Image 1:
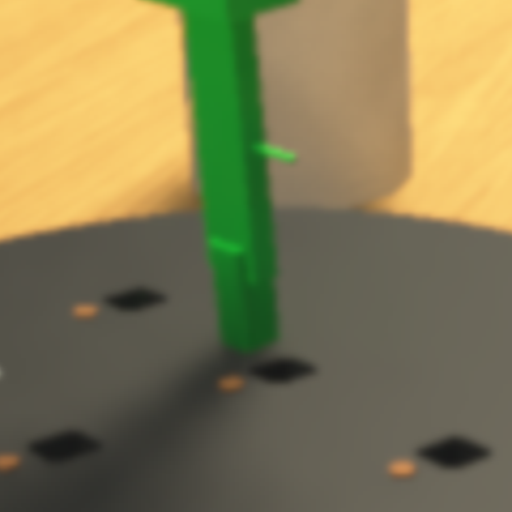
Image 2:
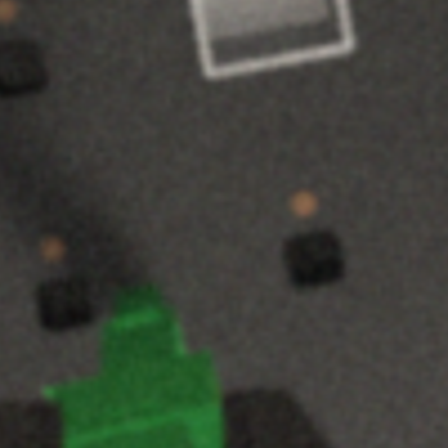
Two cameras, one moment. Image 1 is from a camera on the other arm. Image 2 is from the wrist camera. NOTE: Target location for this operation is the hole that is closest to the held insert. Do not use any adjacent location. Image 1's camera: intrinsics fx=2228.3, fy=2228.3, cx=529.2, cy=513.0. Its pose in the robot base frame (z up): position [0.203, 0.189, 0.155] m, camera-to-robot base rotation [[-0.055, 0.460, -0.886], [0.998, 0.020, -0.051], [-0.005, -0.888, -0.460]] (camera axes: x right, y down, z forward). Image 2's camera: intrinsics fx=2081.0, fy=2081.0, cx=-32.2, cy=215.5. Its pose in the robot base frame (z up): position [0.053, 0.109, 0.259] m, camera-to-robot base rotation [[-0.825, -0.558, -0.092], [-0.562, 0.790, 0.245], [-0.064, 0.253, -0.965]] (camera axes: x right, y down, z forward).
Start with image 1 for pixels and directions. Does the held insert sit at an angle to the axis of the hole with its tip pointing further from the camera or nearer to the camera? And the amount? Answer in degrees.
1° further

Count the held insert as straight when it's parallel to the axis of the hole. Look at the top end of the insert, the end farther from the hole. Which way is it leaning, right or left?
Left

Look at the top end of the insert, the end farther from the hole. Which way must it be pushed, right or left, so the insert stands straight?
Right

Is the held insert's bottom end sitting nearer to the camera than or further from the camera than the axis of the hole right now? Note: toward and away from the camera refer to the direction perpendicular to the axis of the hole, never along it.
further

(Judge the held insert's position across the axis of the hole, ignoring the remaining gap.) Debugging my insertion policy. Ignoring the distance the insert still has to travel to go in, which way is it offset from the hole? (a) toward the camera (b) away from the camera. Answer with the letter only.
b

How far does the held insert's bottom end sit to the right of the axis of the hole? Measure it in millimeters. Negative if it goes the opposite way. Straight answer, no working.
-3

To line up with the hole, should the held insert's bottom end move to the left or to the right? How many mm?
3 mm right
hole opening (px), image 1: (282, 369)
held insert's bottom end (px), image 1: (250, 340)
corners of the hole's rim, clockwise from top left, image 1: (242, 369), (287, 354), (322, 370), (276, 386)
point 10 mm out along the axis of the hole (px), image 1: (275, 263)
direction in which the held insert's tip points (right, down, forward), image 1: [0.03, 0.88, 0.48]
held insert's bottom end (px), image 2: (140, 308)
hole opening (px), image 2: (64, 304)
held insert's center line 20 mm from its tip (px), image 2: (142, 372)
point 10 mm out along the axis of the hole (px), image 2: (61, 338)
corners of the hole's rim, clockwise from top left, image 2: (32, 283), (85, 274), (96, 325), (42, 334)
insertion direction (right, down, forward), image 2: [0.06, -0.25, 0.97]
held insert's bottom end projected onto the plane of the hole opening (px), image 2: (140, 307)
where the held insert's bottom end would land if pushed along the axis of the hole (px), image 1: (250, 343)

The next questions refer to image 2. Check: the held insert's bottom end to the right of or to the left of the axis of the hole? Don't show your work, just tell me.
right
